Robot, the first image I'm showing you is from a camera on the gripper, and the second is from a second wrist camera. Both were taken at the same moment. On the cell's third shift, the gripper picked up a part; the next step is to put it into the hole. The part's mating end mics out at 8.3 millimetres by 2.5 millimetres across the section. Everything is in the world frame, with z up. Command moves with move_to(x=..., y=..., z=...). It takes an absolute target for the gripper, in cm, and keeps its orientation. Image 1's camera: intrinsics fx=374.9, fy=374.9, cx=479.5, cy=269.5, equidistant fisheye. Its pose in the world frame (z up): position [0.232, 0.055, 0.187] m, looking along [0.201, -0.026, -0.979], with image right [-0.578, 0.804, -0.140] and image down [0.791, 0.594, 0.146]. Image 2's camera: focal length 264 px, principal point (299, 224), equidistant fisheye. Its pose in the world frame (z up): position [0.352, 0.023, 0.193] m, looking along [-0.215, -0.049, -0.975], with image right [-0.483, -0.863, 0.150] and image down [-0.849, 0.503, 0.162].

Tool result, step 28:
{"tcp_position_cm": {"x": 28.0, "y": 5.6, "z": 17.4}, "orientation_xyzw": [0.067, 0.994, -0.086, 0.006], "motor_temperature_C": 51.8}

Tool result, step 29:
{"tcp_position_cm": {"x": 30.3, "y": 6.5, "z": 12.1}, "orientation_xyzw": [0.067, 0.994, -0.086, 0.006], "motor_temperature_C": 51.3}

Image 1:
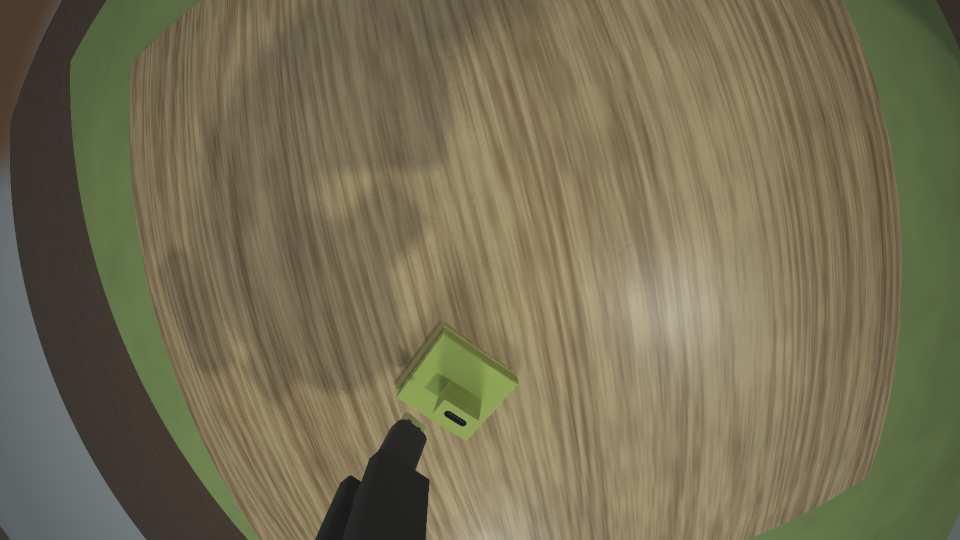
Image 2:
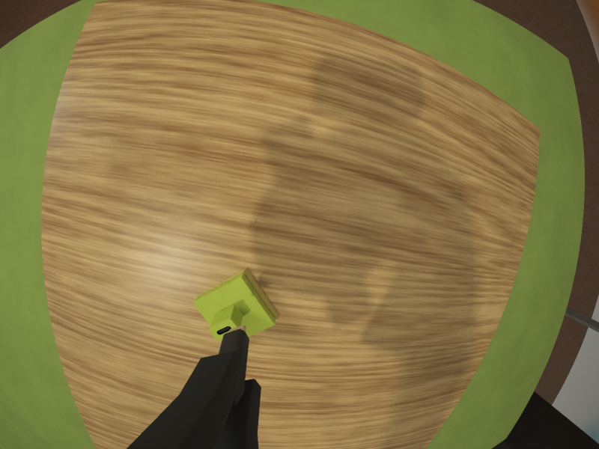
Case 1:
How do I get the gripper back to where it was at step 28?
move_to(x=28.0, y=5.6, z=17.4)
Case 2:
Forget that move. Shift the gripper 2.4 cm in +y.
move_to(x=30.3, y=8.9, z=12.1)
